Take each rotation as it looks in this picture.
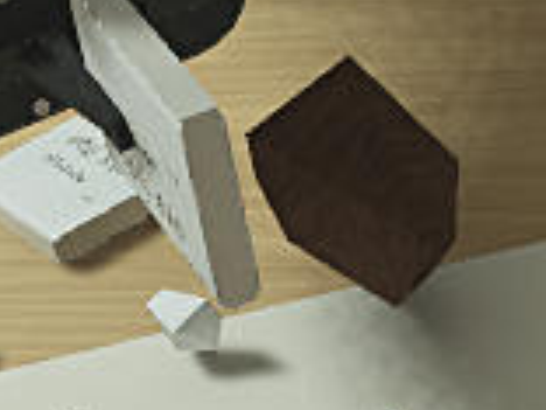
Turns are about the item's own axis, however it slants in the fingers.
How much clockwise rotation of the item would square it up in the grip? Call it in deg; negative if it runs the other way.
-4.0
